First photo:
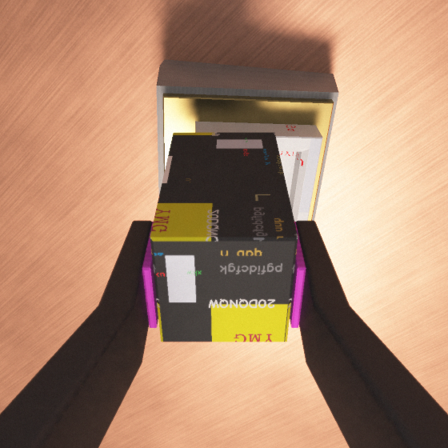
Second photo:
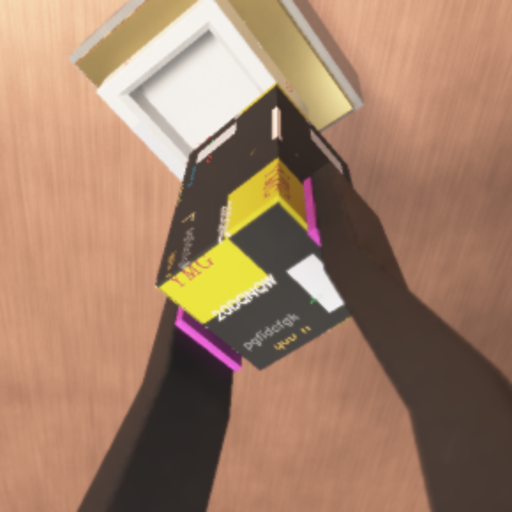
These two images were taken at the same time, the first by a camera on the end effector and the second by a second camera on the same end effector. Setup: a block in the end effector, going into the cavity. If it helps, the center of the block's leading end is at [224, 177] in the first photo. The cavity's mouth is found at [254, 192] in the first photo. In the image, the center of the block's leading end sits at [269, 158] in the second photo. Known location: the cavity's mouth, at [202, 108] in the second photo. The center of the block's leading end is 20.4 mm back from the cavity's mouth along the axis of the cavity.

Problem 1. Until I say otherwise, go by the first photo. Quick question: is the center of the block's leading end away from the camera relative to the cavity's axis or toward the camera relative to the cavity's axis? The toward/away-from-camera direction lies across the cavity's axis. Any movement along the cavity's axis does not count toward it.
Toward
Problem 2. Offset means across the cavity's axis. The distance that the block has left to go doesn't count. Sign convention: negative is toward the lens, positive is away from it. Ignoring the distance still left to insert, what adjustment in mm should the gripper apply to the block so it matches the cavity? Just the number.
19
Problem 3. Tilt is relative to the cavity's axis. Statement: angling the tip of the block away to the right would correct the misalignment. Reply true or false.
false
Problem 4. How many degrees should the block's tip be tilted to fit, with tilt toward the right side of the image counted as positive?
-4°
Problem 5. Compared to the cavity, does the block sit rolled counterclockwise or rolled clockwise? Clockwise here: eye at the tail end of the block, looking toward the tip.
Counterclockwise
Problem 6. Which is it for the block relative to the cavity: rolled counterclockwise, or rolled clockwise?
Counterclockwise
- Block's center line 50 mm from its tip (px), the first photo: [224, 274]
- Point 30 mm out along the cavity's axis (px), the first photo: [264, 237]
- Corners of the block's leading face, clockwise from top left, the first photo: [175, 133], [272, 133], [267, 216], [180, 216]
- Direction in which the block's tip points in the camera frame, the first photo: [0.00, -0.58, 0.82]
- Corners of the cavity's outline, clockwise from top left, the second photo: [126, 97], [208, 31], [278, 120], [198, 174]
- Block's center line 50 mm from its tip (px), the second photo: [268, 270]
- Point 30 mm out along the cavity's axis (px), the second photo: [185, 157]
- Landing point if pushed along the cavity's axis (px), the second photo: [272, 125]
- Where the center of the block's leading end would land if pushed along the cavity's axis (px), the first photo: [220, 150]
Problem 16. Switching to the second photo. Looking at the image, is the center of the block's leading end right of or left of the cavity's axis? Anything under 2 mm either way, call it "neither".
Right
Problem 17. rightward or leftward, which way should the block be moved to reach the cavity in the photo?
leftward
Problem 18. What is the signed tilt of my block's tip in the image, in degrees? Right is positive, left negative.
-2°
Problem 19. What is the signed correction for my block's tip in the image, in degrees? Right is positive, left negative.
2°
